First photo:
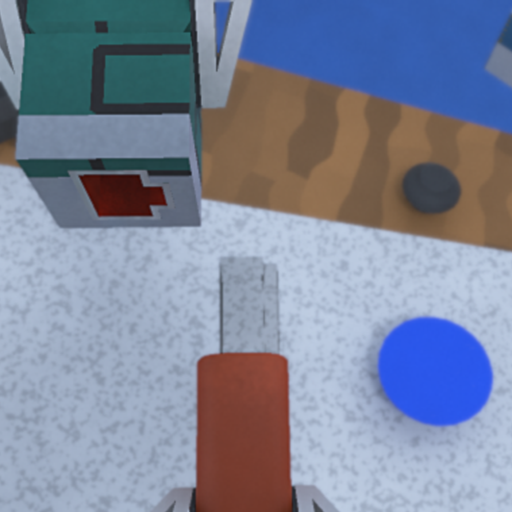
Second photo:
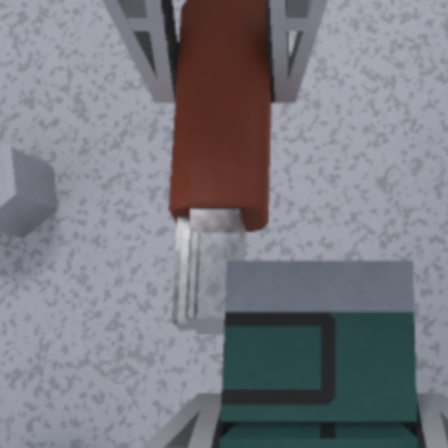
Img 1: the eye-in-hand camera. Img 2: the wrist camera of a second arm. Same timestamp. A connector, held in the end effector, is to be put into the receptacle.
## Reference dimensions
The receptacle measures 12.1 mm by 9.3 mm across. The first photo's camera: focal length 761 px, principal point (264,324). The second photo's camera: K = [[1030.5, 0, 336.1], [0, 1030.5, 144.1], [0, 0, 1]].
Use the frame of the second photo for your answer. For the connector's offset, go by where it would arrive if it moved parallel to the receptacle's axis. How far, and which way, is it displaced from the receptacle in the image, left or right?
12.8 mm left
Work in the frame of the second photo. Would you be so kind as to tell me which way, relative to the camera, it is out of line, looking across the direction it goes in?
Away from the camera
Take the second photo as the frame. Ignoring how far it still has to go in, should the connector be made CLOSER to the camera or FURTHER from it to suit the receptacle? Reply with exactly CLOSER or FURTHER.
CLOSER
